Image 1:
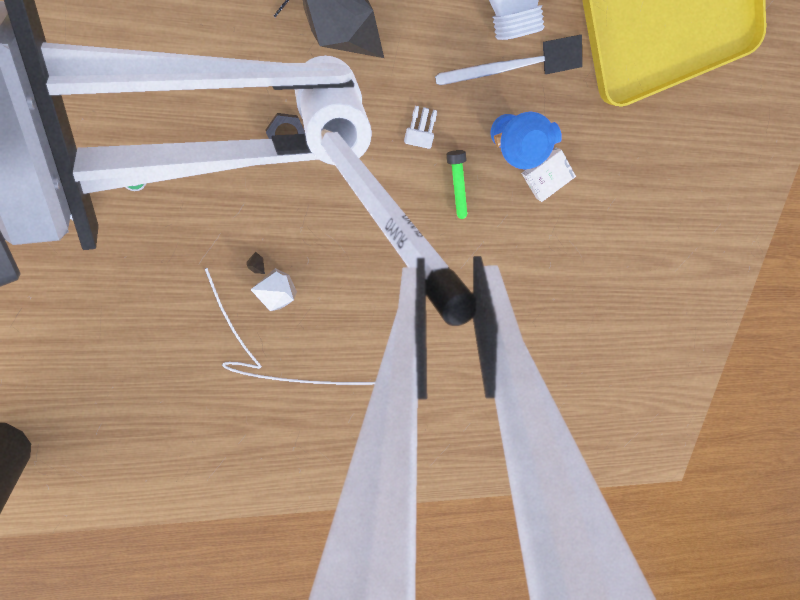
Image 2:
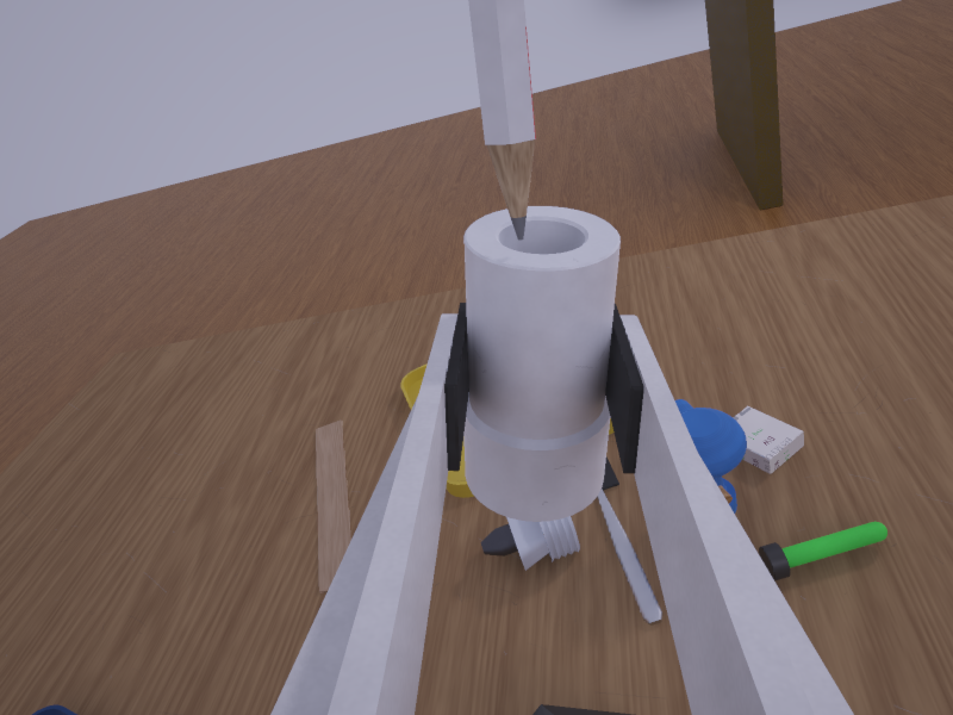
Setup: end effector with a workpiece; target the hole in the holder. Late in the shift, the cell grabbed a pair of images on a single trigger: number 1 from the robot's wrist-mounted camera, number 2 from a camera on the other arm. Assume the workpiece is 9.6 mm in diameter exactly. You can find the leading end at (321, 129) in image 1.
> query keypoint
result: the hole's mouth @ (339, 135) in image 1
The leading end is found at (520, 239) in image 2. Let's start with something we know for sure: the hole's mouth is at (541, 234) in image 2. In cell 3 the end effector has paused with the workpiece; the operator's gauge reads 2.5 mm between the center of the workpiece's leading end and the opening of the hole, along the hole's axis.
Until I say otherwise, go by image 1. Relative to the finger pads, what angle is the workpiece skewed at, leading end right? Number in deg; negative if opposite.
-22

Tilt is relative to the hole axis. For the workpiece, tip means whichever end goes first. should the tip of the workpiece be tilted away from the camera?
no

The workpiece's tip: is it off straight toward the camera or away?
Away, by 4°.

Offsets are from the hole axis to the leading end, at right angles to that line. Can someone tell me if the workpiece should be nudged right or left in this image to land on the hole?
It should be nudged right.

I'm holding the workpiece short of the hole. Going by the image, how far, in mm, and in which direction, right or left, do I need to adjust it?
6.7 mm, right

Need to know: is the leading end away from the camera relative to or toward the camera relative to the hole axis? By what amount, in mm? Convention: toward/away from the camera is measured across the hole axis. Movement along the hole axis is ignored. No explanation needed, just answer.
toward, 5.8 mm

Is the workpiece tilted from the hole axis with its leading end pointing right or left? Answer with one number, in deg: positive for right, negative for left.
-9

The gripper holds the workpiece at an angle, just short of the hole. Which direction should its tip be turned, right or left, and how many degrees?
Right, 9 degrees
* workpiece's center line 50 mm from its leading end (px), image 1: (353, 171)
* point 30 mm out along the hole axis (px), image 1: (348, 167)
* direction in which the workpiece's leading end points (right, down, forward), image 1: [-0.35, -0.52, 0.78]
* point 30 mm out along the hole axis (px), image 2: (547, 64)
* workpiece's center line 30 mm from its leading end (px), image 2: (502, 56)
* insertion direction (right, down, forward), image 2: [0.01, 0.84, 0.54]
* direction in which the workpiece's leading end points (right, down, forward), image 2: [0.12, 0.90, 0.41]
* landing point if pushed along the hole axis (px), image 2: (520, 252)
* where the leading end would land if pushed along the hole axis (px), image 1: (321, 127)

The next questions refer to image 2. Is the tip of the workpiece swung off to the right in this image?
Yes.

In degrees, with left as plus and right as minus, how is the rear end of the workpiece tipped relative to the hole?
+7°
